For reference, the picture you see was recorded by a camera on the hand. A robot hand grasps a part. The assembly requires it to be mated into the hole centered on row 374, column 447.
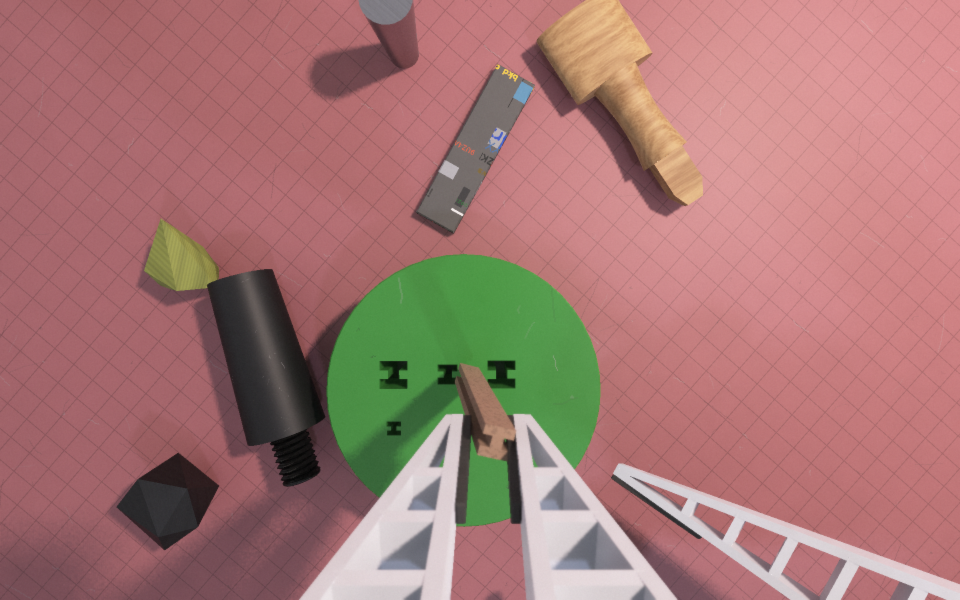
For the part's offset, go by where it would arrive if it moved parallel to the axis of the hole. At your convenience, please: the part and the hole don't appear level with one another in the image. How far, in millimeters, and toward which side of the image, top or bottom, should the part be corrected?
Toward the bottom, 1.0 mm
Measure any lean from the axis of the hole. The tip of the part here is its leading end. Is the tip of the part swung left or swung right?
It's swung left.
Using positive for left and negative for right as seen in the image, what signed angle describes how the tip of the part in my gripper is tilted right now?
6.6°
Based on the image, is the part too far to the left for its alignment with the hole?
No
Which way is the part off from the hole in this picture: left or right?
right
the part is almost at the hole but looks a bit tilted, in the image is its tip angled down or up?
its tip is angled up.
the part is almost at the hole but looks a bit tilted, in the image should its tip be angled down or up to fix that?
its tip should be angled down.
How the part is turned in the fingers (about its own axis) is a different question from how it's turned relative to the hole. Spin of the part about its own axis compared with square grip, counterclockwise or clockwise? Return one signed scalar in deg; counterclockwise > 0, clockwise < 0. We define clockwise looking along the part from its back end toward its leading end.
-15.2
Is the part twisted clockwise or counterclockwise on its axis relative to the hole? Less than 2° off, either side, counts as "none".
Clockwise
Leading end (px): [466, 374]
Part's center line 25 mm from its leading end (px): [473, 390]
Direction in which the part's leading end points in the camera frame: [-0.13, -0.05, 0.99]
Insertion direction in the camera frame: [-0.02, -0.03, 1.00]
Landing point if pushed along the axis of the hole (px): [467, 371]
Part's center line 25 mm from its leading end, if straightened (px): [464, 388]
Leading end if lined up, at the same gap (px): [446, 377]
